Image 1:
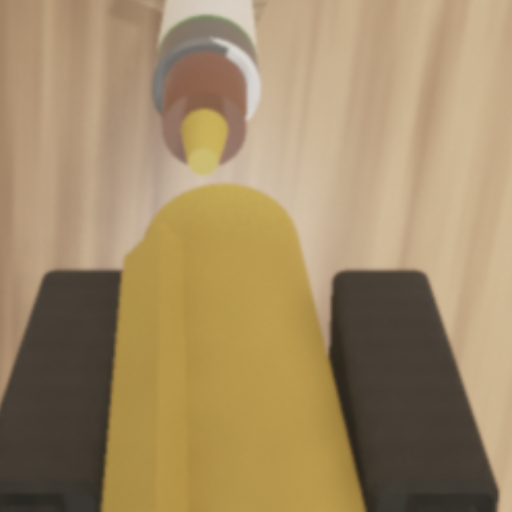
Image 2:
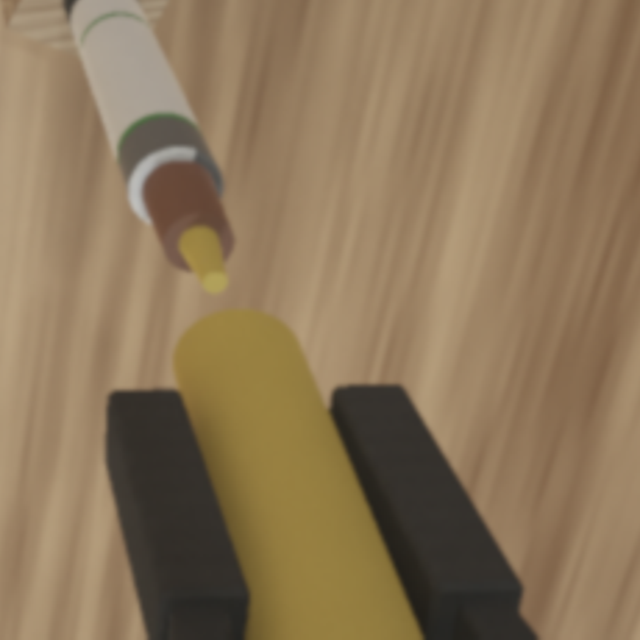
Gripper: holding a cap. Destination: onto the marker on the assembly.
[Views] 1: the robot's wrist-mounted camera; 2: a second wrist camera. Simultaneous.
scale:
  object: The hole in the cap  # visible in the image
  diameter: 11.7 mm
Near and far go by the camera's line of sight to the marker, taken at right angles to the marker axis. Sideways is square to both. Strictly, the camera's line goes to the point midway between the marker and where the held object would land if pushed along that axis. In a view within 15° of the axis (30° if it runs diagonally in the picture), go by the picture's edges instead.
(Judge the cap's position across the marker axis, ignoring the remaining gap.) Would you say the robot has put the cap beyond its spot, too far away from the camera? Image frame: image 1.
Yes
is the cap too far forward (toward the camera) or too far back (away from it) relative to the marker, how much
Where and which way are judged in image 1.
too far back, 1.6 mm
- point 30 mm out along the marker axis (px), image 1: [196, 348]
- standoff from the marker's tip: 14.5 mm
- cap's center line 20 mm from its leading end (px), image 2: [289, 518]
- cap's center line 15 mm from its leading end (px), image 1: [230, 360]
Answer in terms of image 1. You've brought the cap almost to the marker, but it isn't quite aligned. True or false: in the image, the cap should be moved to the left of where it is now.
True
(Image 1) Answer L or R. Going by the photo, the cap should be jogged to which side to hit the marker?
L
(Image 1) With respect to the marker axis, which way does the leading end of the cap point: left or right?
left
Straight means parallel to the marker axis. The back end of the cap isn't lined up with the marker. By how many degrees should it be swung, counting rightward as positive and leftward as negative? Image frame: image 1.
-3°
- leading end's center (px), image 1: [220, 251]
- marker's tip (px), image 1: [203, 162]
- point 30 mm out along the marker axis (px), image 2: [300, 490]
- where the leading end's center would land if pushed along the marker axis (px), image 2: [201, 272]
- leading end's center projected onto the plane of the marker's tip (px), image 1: [220, 175]
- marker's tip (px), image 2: [215, 282]
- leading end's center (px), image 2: [236, 359]
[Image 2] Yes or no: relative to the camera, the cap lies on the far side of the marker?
No
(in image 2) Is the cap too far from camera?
No
